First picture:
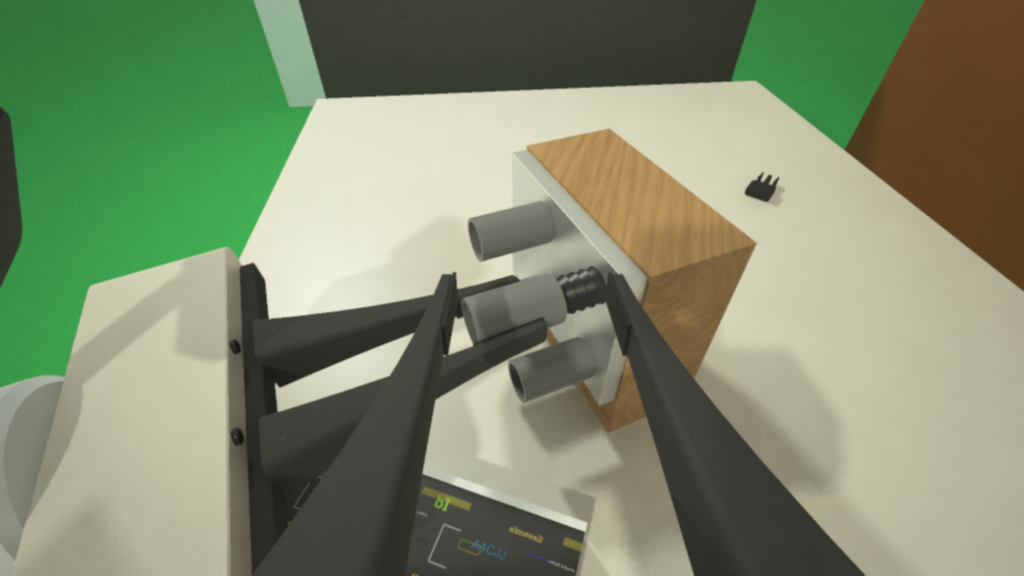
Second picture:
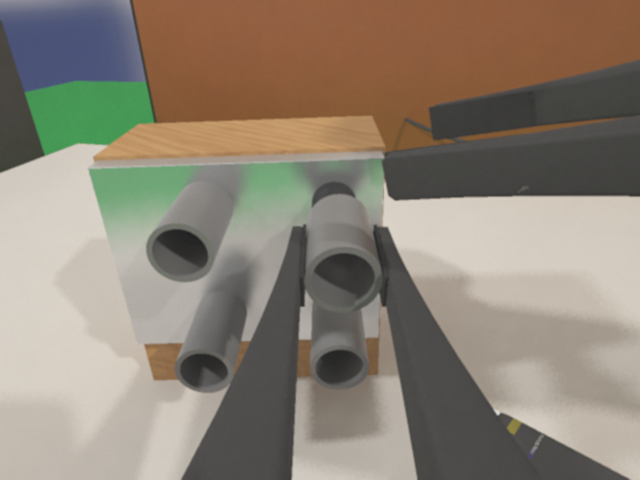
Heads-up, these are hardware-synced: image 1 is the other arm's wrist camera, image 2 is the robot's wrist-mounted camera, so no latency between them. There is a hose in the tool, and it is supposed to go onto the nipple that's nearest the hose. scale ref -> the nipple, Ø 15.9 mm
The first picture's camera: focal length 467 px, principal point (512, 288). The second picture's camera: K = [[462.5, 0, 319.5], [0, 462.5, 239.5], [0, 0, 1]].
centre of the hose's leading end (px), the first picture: (554, 298)
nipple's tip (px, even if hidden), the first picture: (557, 297)
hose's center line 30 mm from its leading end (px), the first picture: (480, 321)
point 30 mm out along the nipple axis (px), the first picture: (484, 320)
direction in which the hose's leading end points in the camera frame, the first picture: [0.92, -0.28, 0.28]
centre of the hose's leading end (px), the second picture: (338, 222)
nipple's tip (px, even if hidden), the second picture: (335, 223)
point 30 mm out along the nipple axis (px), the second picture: (338, 272)
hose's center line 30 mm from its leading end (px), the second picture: (342, 272)
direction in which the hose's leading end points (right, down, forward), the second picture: [0.00, -0.47, 0.88]
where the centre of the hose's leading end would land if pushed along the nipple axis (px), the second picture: (338, 220)
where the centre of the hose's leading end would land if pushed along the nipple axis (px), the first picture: (558, 297)
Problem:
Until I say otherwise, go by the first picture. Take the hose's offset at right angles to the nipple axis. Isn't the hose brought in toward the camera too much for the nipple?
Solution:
Yes
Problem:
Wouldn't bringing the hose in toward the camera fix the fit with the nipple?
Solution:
No
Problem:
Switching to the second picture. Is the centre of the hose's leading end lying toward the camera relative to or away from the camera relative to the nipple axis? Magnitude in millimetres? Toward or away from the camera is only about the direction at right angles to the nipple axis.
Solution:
toward, 1.1 mm
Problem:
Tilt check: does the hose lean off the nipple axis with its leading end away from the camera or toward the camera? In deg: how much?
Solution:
0°
